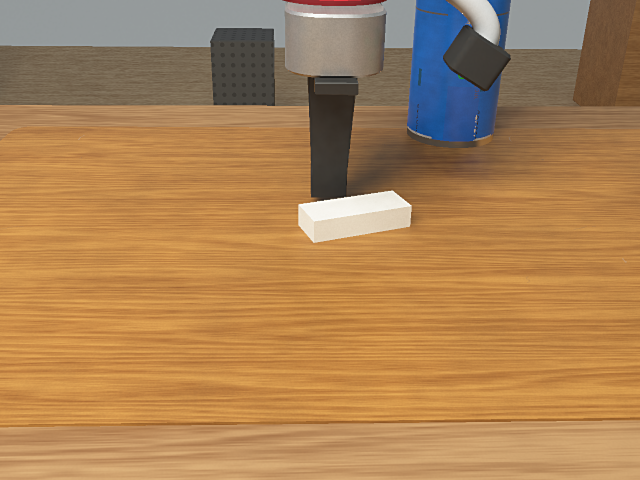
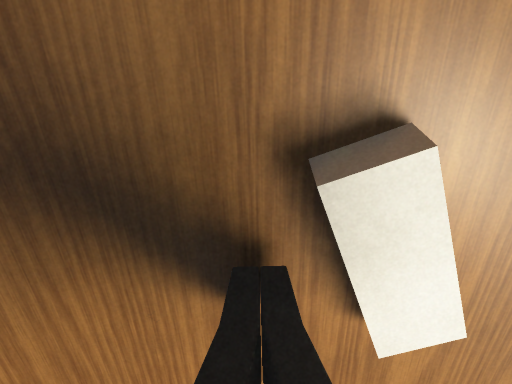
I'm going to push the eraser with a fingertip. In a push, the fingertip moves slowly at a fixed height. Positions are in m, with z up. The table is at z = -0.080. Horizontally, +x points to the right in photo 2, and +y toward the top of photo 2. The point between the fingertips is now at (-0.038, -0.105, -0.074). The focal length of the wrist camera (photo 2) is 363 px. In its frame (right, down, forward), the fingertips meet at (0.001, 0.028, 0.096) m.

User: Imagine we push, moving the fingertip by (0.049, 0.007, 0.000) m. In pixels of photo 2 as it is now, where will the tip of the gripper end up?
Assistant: (449, 276)

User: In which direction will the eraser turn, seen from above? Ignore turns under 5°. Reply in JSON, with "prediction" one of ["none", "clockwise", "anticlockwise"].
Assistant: {"prediction": "anticlockwise"}
